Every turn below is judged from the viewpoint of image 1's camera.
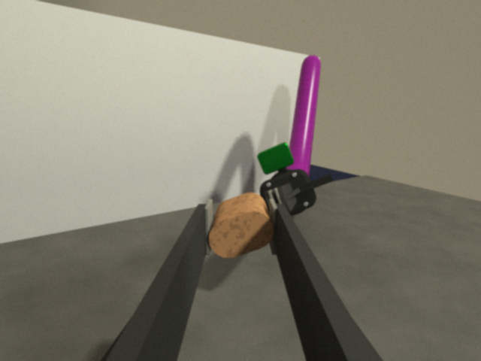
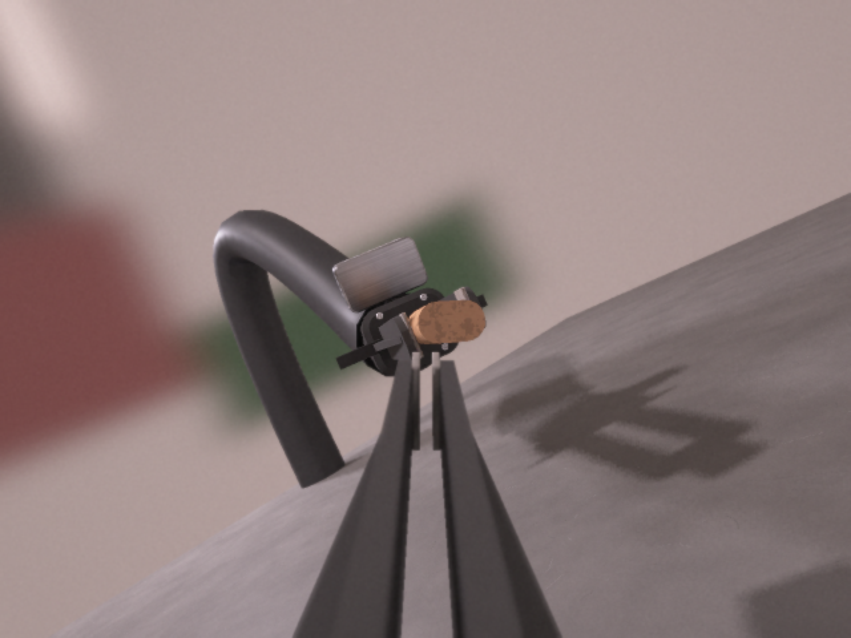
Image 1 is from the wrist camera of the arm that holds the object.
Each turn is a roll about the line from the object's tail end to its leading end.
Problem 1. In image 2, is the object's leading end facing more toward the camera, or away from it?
toward

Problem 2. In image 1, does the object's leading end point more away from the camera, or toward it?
away

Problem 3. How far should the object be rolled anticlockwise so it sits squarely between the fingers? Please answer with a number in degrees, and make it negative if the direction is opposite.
-20
